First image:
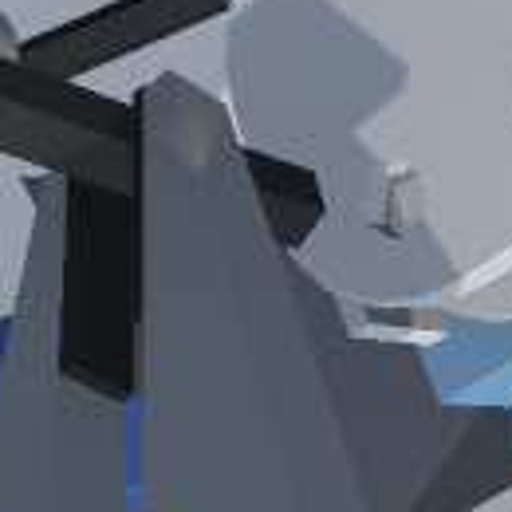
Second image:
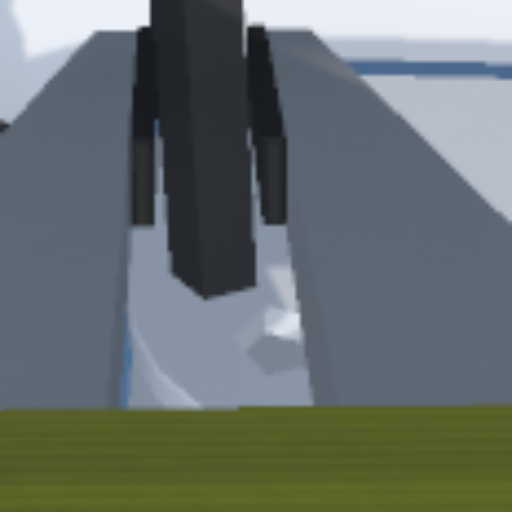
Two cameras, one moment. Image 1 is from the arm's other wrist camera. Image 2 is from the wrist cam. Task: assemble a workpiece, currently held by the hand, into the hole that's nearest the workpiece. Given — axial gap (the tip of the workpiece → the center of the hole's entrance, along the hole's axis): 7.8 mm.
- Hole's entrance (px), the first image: (392, 199)
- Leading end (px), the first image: (300, 211)
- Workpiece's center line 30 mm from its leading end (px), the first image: (69, 132)
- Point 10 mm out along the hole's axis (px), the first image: (335, 185)
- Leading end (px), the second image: (217, 274)
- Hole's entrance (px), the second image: (281, 340)
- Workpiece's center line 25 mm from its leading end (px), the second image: (203, 46)
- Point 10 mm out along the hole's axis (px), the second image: (286, 269)
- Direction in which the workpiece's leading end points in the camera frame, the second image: [0.07, 0.88, 0.47]
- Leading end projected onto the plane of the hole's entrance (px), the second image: (216, 329)
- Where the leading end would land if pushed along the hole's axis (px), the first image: (346, 220)
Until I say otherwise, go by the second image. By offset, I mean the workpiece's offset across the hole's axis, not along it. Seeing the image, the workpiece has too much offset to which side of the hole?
The left
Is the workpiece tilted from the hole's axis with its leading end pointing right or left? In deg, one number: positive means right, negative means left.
+4
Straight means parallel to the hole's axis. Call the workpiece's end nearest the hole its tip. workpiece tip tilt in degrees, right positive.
4
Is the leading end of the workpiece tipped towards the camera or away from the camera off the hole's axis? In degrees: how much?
Towards, 9 degrees
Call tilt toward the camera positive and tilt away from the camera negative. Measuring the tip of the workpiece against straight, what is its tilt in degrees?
+9°
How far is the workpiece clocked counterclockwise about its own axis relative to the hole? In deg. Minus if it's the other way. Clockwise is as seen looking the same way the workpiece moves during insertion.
+2
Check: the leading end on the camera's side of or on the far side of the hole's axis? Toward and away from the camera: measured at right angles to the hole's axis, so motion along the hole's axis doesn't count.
Far side
